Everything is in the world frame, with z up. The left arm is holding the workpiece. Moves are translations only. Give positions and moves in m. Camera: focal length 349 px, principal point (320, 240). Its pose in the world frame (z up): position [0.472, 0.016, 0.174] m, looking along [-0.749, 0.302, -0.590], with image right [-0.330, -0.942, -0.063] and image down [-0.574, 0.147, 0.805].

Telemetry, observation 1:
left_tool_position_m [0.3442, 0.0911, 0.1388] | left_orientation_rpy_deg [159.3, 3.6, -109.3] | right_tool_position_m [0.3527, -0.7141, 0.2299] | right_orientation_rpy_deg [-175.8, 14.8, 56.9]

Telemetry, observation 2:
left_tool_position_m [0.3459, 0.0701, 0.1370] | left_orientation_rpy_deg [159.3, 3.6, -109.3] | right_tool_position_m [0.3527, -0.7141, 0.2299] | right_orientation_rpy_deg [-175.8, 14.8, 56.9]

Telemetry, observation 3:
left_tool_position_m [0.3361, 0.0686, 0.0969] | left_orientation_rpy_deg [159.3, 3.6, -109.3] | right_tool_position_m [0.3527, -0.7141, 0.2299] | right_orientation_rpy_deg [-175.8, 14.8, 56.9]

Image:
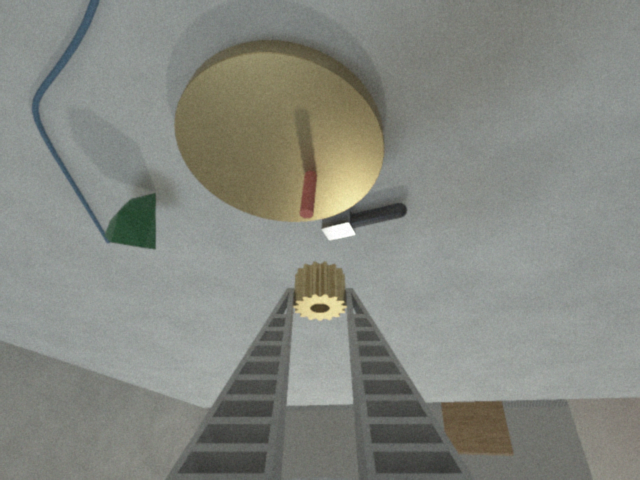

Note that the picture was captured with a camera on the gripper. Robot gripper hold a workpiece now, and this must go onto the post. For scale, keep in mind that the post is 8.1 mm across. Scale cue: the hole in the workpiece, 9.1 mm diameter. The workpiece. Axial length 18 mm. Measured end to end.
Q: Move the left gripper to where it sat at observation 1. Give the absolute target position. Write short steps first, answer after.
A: Now at [0.3361, 0.0686, 0.0969]
Move by [0.0081, 0.0225, 0.0419]
x: 0.3361 + 0.0081 = 0.3442
y: 0.0686 + 0.0225 = 0.0911
z: 0.0969 + 0.0419 = 0.1388
Answer: [0.3442, 0.0911, 0.1388]
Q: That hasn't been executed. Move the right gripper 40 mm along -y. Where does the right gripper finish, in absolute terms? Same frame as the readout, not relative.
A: [0.3527, -0.7541, 0.2299]
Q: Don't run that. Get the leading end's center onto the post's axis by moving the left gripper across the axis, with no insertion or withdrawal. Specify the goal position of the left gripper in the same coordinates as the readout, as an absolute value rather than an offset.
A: [0.3346, 0.0802, 0.0969]
